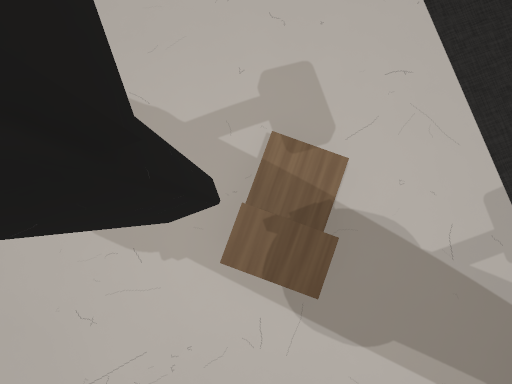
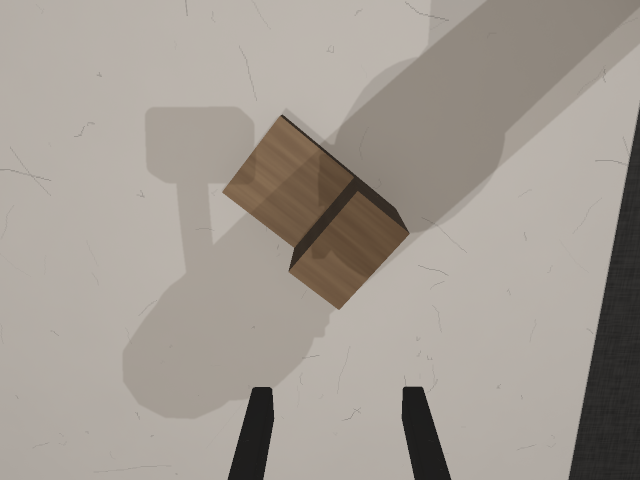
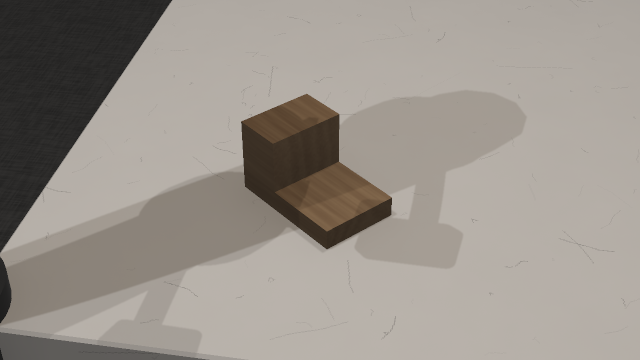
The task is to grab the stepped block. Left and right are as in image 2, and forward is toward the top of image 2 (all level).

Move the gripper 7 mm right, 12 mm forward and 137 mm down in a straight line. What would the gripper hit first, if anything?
The stepped block
